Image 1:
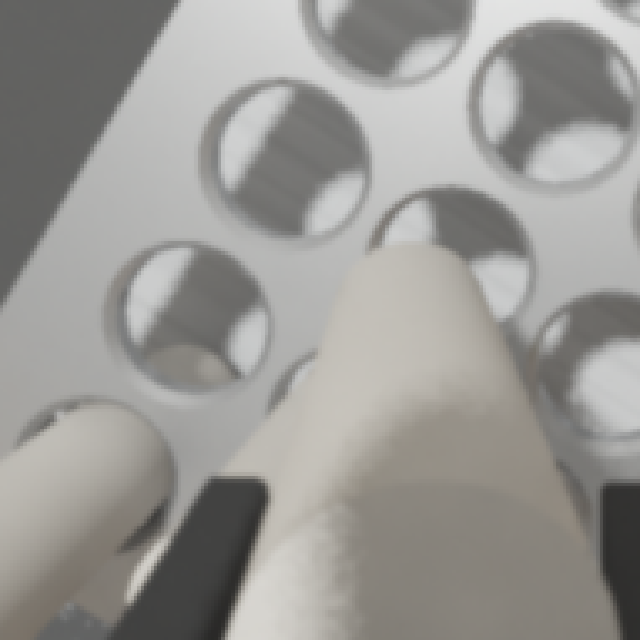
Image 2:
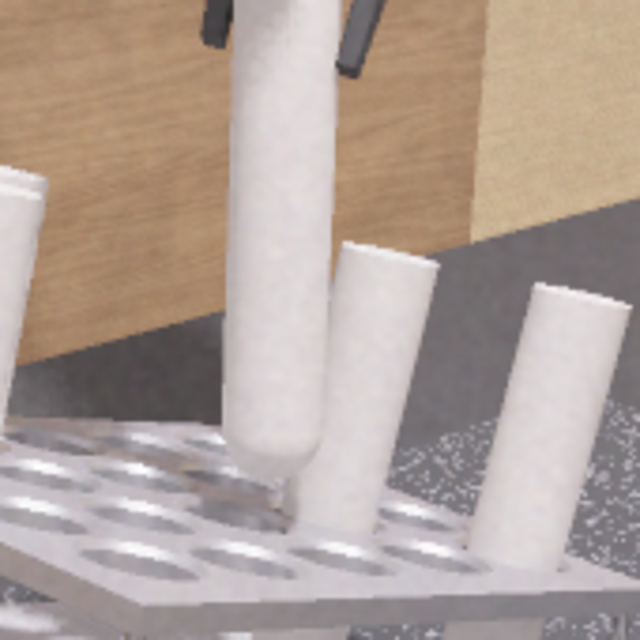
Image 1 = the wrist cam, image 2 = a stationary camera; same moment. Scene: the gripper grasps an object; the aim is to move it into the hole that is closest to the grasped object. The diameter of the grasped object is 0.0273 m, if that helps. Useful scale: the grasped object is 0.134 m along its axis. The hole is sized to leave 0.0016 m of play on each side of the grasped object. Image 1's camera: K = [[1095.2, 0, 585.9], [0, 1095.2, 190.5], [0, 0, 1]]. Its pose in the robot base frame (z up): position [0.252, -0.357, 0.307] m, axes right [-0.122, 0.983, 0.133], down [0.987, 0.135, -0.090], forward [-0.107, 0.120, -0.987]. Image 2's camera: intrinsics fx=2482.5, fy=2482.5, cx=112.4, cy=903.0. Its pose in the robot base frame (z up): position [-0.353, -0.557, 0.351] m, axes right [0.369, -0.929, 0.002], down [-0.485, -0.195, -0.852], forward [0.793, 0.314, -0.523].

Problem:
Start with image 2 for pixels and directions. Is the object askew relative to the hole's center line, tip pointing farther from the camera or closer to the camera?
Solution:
Farther
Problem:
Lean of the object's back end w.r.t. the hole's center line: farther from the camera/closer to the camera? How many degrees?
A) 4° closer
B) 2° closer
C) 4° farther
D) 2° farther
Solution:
B
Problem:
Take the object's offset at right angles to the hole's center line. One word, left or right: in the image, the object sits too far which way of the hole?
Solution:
right
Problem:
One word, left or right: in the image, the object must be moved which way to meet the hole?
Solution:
left
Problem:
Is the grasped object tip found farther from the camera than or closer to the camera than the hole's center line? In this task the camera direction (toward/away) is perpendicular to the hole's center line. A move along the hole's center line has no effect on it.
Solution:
Farther
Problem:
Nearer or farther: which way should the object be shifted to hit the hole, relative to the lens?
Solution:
Nearer
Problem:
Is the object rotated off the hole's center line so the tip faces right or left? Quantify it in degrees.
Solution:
11° right
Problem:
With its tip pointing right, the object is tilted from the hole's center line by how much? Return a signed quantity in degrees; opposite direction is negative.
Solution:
11
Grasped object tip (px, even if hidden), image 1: (410, 302)
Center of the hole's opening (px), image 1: (450, 271)
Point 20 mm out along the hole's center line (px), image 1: (434, 295)
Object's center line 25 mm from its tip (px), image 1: (411, 331)
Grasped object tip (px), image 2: (270, 478)
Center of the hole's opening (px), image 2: (237, 515)
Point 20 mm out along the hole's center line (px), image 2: (254, 443)
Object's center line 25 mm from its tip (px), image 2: (273, 386)
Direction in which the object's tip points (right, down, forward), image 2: [-0.01, 0.93, 0.36]
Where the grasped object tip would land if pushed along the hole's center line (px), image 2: (261, 518)
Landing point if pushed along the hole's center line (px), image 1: (420, 289)
